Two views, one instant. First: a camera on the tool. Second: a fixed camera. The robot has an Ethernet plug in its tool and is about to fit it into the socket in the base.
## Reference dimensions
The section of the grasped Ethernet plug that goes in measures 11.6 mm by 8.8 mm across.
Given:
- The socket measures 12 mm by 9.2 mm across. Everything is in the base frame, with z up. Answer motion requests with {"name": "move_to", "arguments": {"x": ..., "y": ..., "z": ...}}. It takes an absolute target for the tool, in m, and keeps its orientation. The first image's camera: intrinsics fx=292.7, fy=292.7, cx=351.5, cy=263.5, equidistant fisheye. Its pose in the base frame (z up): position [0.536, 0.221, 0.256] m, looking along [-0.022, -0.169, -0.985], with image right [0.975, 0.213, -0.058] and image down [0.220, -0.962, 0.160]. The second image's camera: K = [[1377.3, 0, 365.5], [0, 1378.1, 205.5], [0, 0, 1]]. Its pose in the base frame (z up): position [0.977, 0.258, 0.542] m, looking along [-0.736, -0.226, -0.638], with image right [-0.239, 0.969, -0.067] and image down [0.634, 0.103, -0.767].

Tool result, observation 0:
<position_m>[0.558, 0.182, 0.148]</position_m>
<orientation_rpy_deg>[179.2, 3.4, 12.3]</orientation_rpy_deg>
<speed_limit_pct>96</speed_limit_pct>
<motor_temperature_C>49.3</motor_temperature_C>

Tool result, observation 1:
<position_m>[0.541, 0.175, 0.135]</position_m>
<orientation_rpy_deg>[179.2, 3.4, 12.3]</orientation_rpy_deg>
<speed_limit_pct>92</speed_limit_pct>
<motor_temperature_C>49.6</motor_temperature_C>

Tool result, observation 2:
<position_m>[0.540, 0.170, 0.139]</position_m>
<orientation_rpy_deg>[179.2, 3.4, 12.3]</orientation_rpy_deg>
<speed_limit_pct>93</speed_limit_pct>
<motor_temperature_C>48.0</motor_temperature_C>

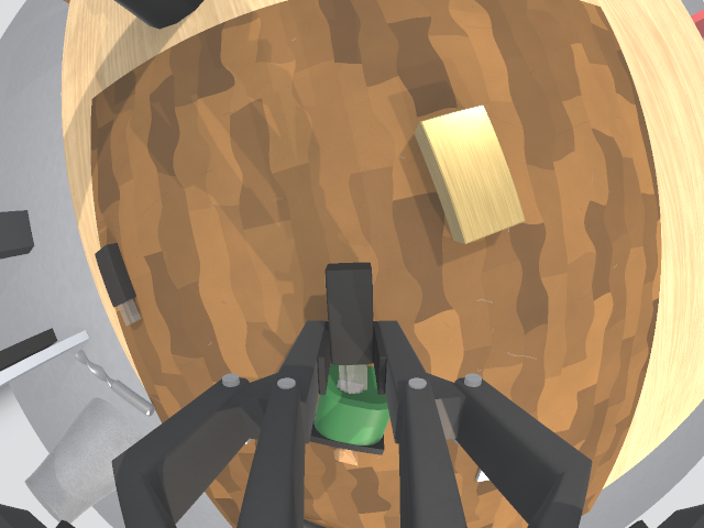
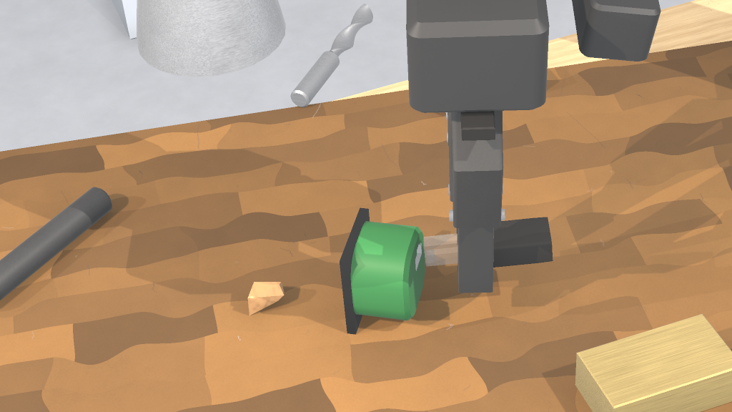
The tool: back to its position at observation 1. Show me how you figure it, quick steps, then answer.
Now at [0.540, 0.170, 0.139]
Move by [0.001, 0.005, -0.004]
x: 0.540 + 0.001 = 0.541
y: 0.170 + 0.005 = 0.175
z: 0.139 - 0.004 = 0.135
Answer: {"name": "move_to", "arguments": {"x": 0.541, "y": 0.175, "z": 0.135}}

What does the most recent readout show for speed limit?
93%
